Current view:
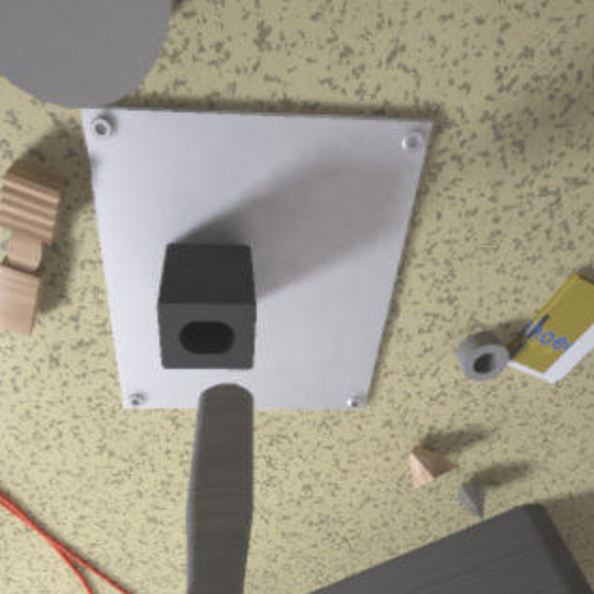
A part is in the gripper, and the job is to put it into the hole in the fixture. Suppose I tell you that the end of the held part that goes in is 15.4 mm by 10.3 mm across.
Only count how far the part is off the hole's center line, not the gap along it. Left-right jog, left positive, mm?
6 mm

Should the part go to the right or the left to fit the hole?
It should go to the left.

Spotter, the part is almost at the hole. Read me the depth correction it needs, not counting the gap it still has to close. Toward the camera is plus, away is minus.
+6 mm

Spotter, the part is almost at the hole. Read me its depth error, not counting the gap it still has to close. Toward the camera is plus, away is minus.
-6 mm

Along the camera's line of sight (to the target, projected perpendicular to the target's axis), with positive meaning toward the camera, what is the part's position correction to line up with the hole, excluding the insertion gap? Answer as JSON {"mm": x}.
{"mm": 6}

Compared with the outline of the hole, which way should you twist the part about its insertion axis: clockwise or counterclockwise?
Twist it clockwise.

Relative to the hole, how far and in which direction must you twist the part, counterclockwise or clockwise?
Twist it 7.0° clockwise.

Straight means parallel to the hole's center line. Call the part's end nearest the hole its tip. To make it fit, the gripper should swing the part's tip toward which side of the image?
Left

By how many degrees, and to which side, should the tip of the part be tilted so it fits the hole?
2.8° to the left
